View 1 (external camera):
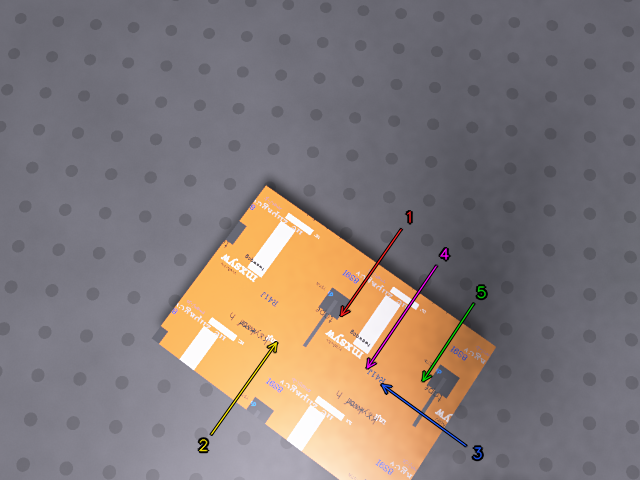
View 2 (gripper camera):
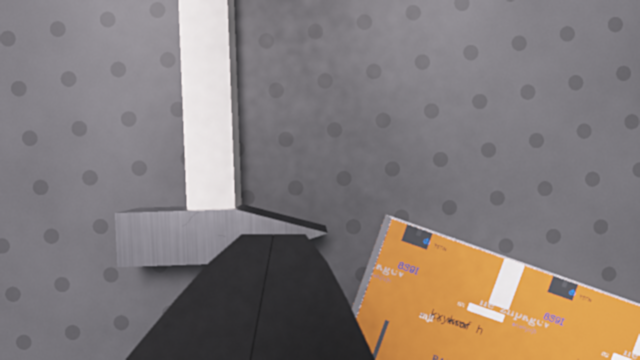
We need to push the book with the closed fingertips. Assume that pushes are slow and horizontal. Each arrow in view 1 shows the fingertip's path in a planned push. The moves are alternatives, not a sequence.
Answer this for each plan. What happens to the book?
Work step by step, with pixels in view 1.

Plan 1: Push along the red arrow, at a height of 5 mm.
Center of mass: (323, 341)
Path: (401, 229) to (341, 315)
The line of the push goes through the center of mass.
That leaves almost no lever to turn it.
Answer: It slides along with almost no turn.

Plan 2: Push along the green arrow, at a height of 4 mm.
Center of mass: (323, 341)
Path: (473, 303) to (423, 380)
Looking along the push, its line passes 76 mm left of the center of mass.
Pushing on the left turns it clockwise.
Answer: It slides, and turns clockwise by about 20° (seen from above).

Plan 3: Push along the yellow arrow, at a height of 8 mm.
Center of mass: (323, 341)
Path: (211, 434) to (276, 342)
Looking along the push, its line passes 28 mm left of the center of mass.
Pushing on the left turns it clockwise.
Answer: It slides, and turns clockwise by about 15° (seen from above).

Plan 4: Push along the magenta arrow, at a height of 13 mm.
Center of mass: (323, 341)
Path: (436, 266) to (367, 367)
Looking along the push, its line passes 36 mm left of the center of mass.
Pushing on the left turns it clockwise.
Answer: It slides, and turns clockwise by about 25° (seen from above).
